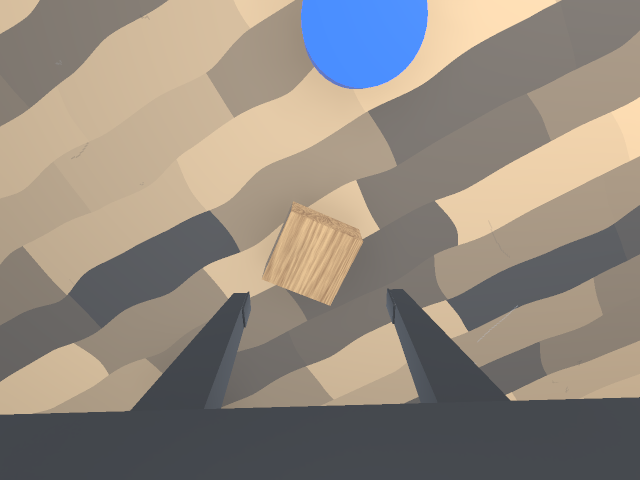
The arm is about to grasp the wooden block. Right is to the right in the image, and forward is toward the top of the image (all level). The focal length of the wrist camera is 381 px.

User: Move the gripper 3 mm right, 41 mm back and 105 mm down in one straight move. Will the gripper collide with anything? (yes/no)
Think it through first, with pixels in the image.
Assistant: Path of the gripper's tip: (318, 298) to (321, 278)
Height above the table: 97 mm to -8 mm
After 77 mm, a finger hits the wooden block at (273, 283).
Answer: yes

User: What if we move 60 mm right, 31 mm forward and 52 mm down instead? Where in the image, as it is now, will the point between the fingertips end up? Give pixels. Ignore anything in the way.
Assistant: (426, 201)

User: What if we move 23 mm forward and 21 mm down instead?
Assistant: (317, 234)
